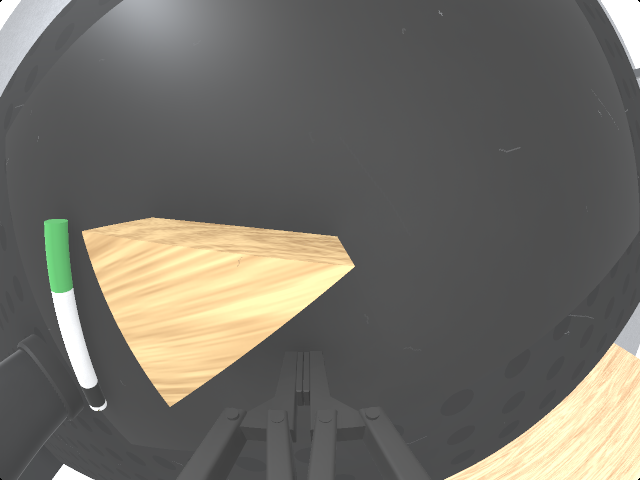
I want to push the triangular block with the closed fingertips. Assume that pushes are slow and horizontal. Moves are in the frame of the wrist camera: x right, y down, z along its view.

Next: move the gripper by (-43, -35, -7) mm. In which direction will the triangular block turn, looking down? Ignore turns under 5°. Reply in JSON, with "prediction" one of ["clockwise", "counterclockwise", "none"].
{"prediction": "clockwise"}

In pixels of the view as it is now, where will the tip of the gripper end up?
(198, 281)

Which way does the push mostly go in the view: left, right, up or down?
left

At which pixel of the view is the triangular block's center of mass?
(202, 290)

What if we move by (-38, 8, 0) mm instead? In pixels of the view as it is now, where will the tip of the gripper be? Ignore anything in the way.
(224, 367)

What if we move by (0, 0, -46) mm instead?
(295, 430)
